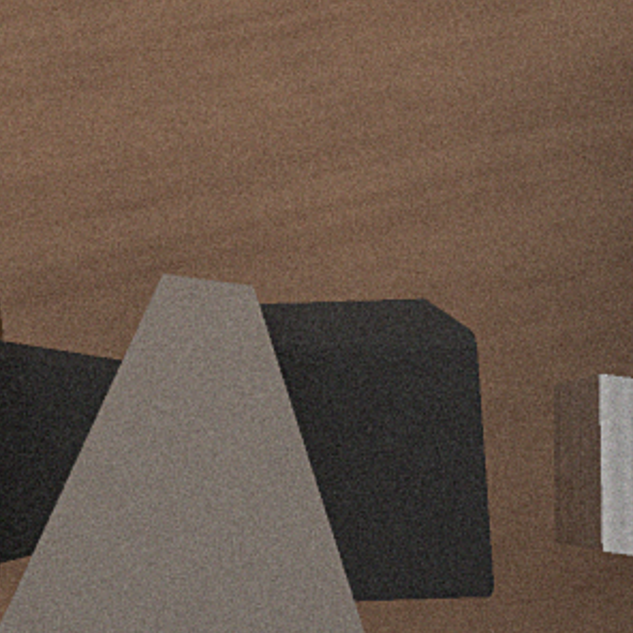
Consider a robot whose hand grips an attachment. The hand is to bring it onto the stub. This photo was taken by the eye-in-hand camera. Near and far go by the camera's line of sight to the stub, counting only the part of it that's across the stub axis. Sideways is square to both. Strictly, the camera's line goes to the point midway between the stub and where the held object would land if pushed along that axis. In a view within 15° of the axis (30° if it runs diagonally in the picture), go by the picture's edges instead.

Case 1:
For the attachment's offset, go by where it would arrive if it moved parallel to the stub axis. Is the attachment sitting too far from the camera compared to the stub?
Yes

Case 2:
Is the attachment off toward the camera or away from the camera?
away from the camera

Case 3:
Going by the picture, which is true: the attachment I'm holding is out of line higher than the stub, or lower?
higher

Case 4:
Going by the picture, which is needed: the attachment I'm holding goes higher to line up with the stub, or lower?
lower

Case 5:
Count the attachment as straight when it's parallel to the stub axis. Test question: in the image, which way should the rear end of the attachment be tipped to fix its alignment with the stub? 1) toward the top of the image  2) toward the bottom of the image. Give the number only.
1
